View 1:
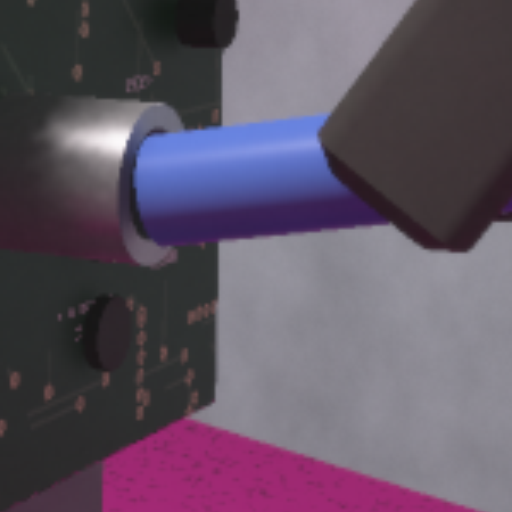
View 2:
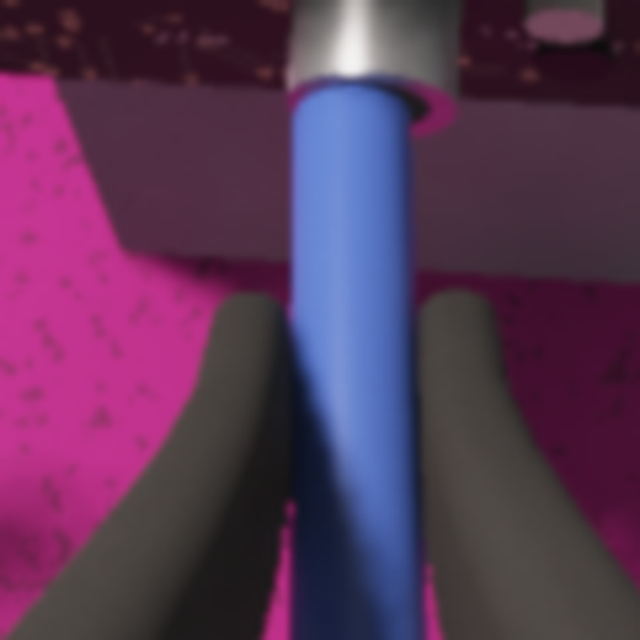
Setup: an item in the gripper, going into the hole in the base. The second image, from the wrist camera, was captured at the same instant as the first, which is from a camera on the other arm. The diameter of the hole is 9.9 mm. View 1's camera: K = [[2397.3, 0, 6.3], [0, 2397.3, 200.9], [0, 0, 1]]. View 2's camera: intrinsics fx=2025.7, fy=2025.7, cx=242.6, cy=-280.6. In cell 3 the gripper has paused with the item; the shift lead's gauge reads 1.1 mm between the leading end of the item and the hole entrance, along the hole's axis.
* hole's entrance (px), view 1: (154, 184)
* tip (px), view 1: (158, 191)
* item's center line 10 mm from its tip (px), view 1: (267, 179)
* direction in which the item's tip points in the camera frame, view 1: [-0.89, 0.10, 0.45]
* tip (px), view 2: (352, 119)
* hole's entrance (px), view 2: (371, 106)
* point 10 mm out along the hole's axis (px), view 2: (364, 222)
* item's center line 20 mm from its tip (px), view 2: (354, 343)
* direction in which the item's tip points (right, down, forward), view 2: [0.03, -0.72, 0.69]
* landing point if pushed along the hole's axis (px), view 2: (353, 106)
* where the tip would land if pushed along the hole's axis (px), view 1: (146, 190)
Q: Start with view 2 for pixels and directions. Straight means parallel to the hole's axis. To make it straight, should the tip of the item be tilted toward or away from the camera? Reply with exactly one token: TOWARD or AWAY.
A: TOWARD
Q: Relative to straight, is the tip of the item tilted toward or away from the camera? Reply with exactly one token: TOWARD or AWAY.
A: AWAY
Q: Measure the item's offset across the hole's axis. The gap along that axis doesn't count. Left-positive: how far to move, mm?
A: -1.5 mm
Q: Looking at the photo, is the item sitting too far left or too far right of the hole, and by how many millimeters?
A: Too far left, 1.5 mm
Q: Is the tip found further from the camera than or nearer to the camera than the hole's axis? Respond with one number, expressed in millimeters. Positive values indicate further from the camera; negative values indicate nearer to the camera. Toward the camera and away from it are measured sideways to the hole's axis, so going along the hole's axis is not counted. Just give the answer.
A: +0.4
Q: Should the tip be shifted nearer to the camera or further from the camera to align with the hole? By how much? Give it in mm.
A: 0.4 mm nearer
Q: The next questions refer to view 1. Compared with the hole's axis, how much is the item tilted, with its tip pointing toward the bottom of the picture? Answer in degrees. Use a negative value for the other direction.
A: +11
